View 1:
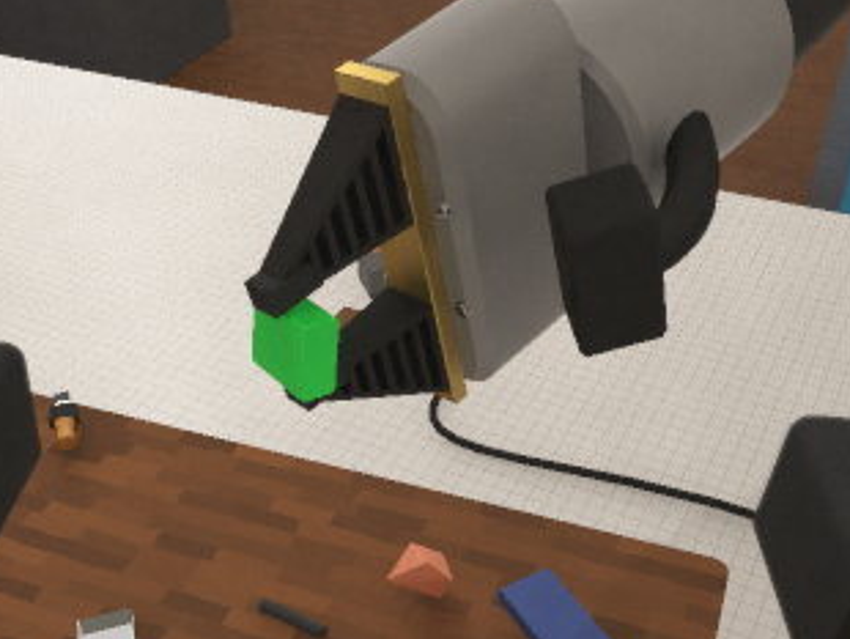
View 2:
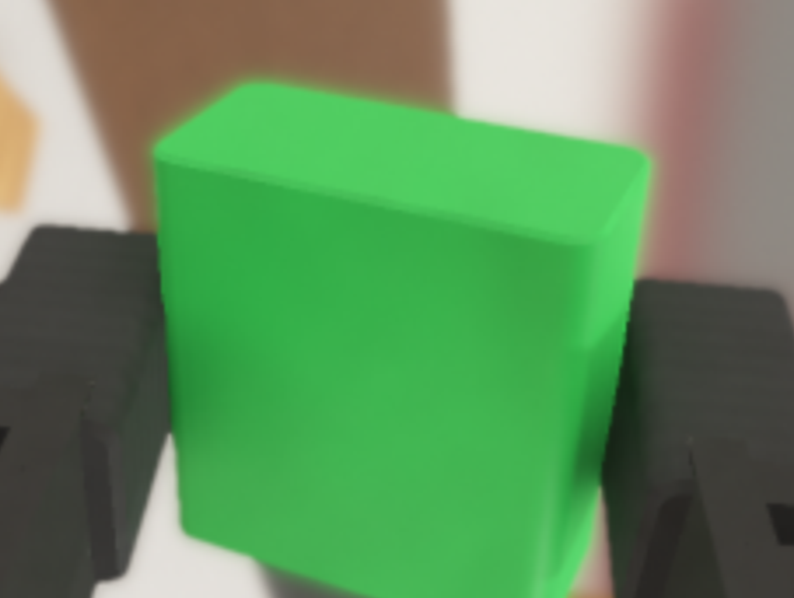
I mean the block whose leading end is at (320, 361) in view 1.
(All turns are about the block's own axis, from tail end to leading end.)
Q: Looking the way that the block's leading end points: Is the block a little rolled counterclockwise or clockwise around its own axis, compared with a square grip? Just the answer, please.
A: counterclockwise
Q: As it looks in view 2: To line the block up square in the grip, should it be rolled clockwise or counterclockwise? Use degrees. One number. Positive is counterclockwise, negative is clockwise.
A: 19
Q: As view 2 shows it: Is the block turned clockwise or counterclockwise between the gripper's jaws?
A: clockwise
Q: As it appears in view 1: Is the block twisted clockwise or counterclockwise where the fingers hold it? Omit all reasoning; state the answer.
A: clockwise
